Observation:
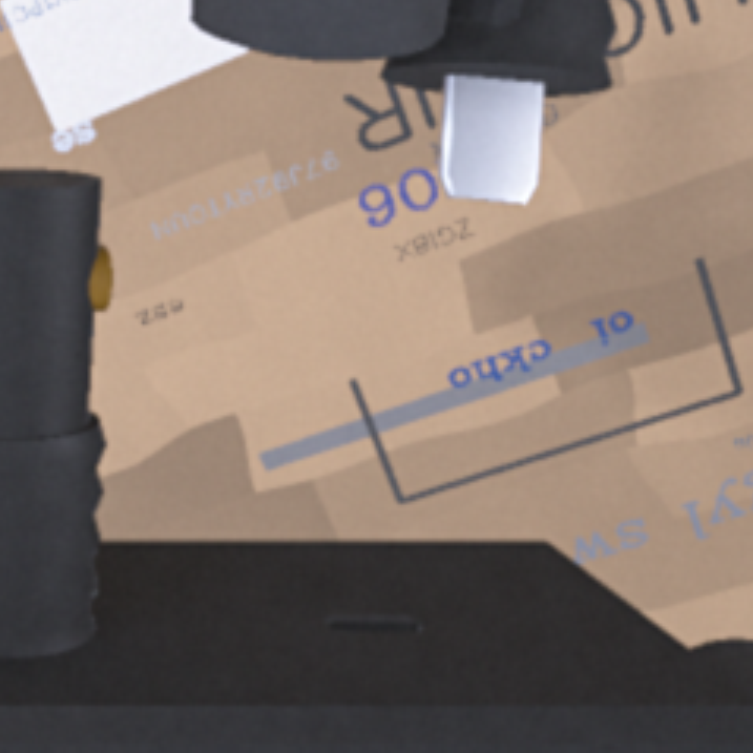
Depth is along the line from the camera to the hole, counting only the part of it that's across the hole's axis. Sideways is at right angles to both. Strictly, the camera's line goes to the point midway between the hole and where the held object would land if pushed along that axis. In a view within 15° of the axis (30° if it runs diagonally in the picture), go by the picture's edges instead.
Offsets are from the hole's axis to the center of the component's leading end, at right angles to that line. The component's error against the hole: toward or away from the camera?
Toward
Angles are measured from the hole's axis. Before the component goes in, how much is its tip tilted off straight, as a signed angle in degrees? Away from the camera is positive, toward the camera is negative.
-16°
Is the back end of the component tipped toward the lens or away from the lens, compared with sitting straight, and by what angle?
Away from the lens, 16°
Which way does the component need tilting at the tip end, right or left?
Left
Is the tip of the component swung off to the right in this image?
Yes.
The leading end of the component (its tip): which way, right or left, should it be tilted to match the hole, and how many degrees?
Left, 3°
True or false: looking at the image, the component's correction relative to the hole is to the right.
False
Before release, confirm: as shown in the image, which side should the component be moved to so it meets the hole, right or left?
Left
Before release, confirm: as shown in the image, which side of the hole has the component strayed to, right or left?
Right
